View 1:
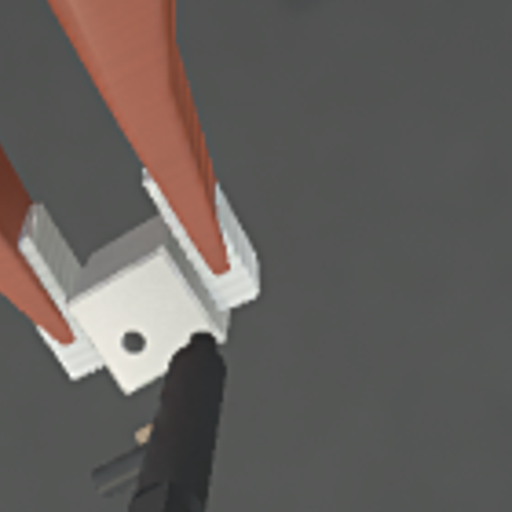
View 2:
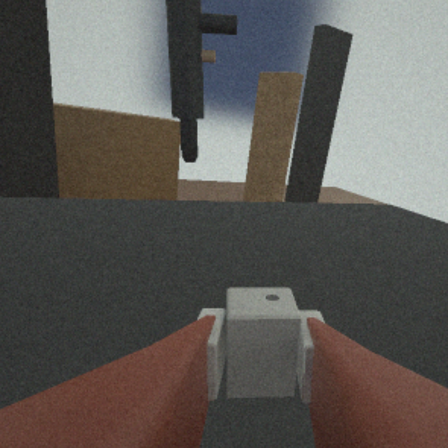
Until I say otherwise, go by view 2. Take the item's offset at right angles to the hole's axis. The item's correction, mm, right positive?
22.9 mm
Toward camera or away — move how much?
7.3 mm away from the camera.
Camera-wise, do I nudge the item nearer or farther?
farther
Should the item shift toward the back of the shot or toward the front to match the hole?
Toward the back
